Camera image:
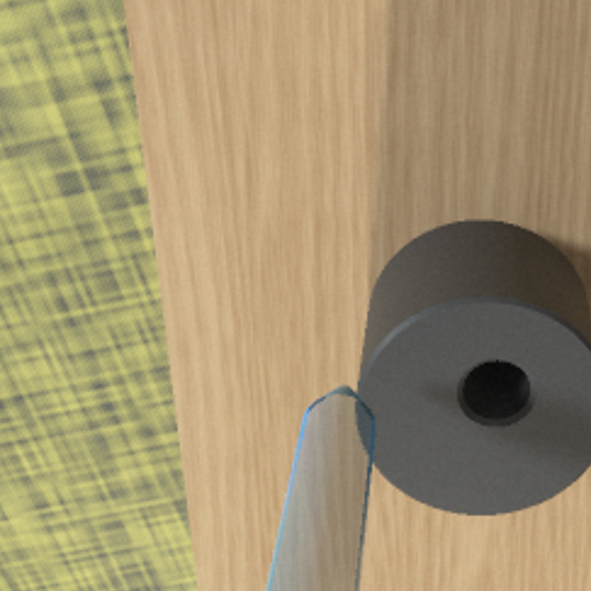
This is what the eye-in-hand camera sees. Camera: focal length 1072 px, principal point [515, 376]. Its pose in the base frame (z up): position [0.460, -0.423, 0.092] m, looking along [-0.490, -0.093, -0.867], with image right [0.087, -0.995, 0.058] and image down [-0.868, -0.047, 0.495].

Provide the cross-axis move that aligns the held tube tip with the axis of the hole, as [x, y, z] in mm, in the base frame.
[-5.5, -32.0, 0.0]
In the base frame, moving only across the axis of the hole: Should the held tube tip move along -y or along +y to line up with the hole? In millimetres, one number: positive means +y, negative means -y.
-32
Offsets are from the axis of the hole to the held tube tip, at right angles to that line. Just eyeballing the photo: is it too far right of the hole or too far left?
It's too far left.
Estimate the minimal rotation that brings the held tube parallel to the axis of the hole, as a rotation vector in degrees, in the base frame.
[0, 0, 0]
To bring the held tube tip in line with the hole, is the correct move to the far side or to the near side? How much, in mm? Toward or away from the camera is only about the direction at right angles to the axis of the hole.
far side, 6 mm
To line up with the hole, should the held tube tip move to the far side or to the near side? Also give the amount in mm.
far side, 6 mm
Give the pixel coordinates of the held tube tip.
[344, 392]
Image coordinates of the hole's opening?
[496, 393]
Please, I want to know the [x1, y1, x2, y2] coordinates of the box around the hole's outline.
[462, 363, 531, 422]
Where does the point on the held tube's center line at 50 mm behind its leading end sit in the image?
[319, 548]
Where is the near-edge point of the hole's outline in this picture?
[499, 363]
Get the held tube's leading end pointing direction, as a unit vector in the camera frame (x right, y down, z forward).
[-0.06, -0.50, 0.87]
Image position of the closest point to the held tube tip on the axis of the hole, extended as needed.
[499, 422]
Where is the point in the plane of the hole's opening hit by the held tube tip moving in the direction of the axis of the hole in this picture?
[349, 364]
